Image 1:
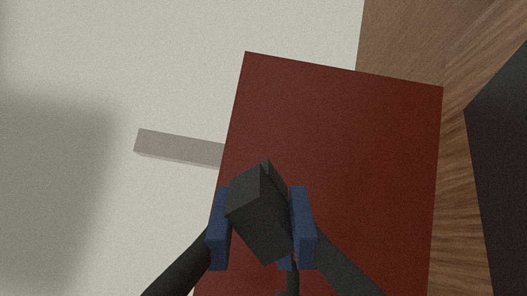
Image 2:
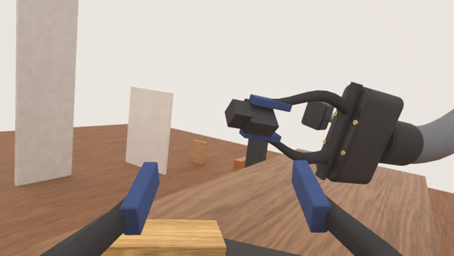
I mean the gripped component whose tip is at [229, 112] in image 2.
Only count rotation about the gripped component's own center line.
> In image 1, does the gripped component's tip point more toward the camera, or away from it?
away

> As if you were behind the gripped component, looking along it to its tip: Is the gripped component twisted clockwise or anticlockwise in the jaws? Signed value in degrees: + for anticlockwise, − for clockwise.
31.6

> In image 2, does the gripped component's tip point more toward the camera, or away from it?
toward
